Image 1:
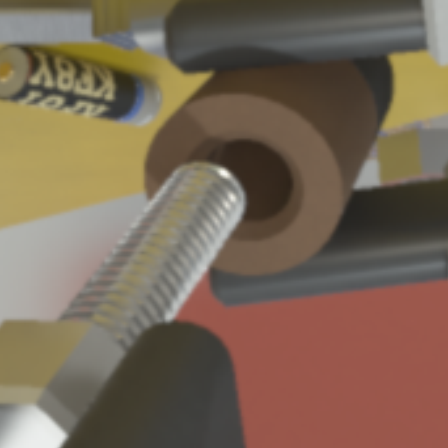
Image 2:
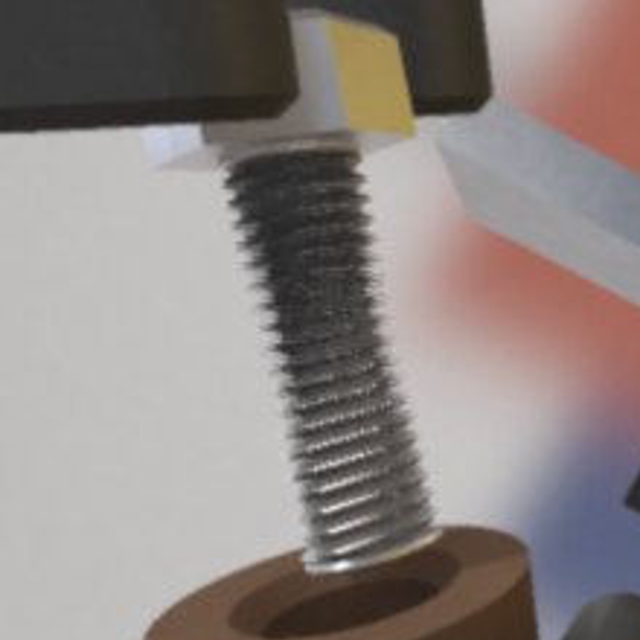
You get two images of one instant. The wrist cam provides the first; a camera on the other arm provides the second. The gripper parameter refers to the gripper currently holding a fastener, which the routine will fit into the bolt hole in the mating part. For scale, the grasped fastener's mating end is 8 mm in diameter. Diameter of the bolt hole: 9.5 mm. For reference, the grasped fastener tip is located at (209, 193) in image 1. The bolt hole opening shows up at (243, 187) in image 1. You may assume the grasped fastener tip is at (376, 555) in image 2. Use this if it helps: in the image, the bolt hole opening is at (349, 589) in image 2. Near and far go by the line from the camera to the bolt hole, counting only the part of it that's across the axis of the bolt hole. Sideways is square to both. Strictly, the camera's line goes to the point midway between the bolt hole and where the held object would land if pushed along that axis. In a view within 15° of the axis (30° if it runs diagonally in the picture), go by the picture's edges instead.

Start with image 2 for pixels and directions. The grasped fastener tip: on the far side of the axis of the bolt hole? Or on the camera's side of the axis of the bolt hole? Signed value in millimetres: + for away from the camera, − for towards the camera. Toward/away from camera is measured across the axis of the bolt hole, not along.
3
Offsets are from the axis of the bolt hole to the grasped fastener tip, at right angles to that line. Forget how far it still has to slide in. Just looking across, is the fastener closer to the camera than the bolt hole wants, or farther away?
farther away
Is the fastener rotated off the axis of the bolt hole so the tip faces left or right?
right
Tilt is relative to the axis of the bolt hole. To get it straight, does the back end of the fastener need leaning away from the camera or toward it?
Toward the camera
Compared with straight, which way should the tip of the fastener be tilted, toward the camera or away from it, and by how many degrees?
Away from the camera, 9°
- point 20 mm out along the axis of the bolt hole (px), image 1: (166, 295)
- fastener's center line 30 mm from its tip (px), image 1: (39, 426)
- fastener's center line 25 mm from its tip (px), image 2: (292, 163)
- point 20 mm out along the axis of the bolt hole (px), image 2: (302, 260)
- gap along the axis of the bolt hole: 1 mm
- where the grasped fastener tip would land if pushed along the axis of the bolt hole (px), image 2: (378, 566)
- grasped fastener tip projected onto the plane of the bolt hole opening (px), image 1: (211, 190)
